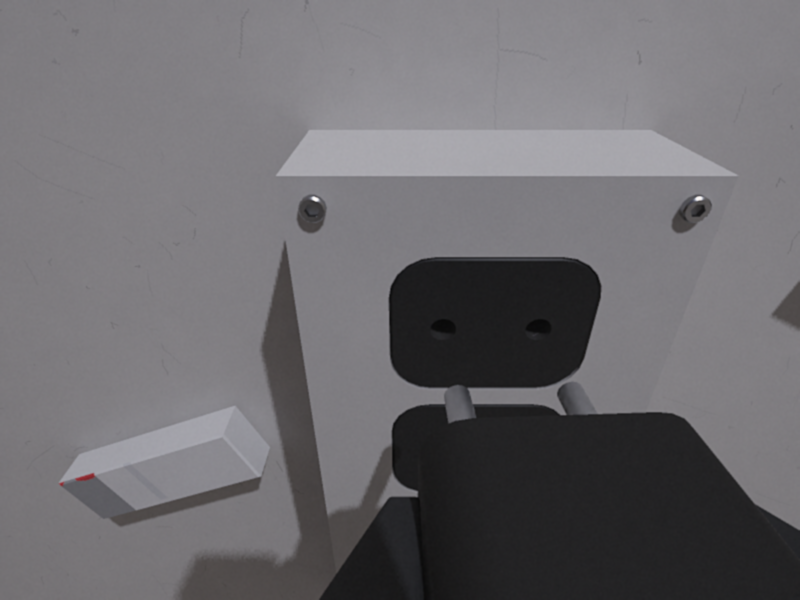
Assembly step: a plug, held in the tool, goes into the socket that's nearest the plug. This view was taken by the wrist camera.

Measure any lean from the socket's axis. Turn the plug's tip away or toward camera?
toward
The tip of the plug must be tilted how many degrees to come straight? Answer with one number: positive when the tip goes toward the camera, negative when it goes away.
+2.5°
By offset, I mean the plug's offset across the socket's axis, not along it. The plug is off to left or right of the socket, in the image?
Right
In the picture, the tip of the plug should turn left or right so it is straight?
right
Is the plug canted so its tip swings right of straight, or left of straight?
Left
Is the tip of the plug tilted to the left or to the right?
The tip is tilted to the left.
